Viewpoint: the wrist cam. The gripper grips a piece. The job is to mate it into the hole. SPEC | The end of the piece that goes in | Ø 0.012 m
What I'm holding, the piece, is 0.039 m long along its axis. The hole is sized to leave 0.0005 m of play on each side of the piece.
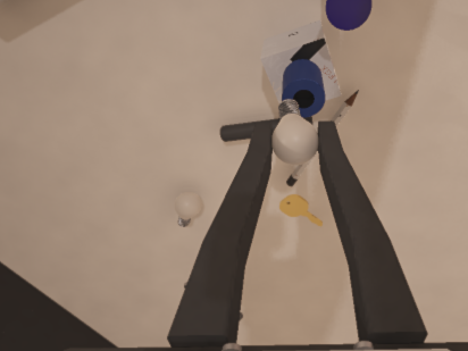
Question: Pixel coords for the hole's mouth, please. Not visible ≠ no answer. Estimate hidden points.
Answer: [303, 99]

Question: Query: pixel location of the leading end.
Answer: [288, 106]

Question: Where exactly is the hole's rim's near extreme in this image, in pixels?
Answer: [303, 89]

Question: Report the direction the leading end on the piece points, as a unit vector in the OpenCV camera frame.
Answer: [-0.16, -0.77, 0.62]

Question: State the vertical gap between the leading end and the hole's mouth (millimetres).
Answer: 9.3

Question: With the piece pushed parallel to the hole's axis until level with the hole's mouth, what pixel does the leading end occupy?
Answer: [288, 98]

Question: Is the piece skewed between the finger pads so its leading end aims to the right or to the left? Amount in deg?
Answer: 8° left

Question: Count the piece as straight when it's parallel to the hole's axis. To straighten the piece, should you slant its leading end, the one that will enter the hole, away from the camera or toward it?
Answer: away

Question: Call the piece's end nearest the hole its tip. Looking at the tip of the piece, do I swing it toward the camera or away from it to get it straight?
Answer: Away

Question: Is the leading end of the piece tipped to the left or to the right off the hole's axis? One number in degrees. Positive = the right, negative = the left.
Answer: -8

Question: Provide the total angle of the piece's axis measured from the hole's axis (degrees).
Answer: 18
